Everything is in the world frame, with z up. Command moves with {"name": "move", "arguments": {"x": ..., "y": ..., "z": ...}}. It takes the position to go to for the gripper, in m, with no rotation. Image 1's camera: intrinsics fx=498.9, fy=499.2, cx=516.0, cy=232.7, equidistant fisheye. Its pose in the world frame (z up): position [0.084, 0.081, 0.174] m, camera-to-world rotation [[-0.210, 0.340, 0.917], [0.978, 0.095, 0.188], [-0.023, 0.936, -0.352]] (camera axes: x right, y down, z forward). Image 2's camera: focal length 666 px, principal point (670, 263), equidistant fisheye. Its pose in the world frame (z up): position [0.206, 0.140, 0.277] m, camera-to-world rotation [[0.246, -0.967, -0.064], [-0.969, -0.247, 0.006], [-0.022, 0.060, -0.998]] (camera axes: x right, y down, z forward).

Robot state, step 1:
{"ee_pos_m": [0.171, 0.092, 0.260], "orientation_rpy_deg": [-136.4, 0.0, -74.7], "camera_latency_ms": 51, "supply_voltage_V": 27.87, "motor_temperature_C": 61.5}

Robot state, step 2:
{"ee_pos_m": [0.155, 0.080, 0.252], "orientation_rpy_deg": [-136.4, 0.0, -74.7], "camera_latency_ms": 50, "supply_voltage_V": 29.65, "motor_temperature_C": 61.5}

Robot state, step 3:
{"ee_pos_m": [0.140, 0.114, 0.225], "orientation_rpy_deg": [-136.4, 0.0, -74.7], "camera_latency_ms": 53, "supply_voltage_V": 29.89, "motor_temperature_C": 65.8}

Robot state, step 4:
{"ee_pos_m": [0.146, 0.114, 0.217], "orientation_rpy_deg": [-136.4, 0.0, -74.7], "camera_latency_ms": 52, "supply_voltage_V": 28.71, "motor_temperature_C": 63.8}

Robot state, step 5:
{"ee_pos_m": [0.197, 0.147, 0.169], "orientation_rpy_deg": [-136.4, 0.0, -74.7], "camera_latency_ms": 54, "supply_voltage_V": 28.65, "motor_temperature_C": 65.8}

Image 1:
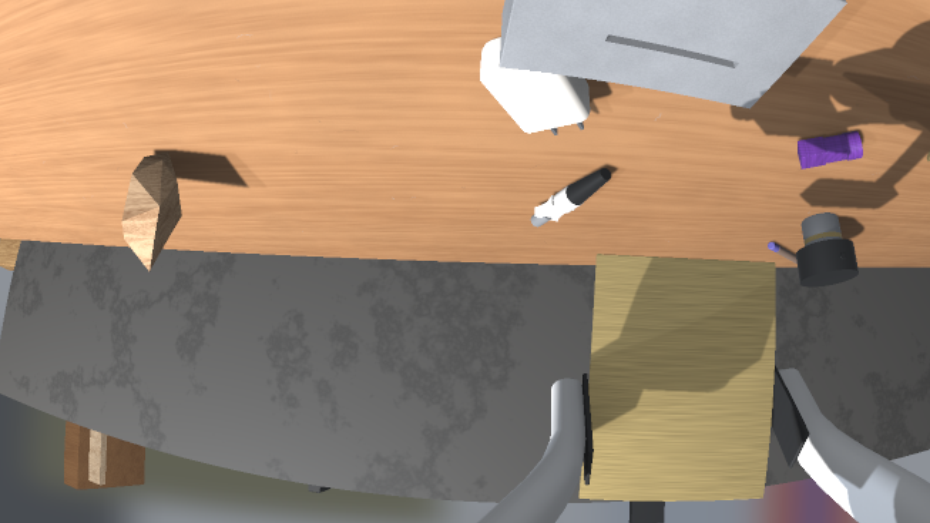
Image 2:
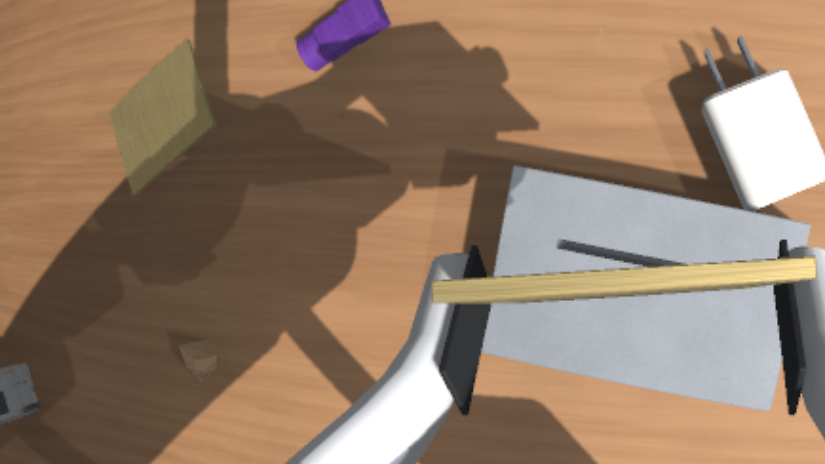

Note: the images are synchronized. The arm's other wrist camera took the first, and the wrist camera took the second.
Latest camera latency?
54 ms
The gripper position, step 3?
[0.140, 0.114, 0.225]
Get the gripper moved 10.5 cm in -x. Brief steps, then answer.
Now at [0.197, 0.147, 0.169]
Move by [-0.105, 0.000, 0.000]
x: 0.197 - 0.105 = 0.092
y: 0.147 + 0.000 = 0.147
z: 0.169 + 0.000 = 0.169
=> {"name": "move", "arguments": {"x": 0.092, "y": 0.147, "z": 0.169}}
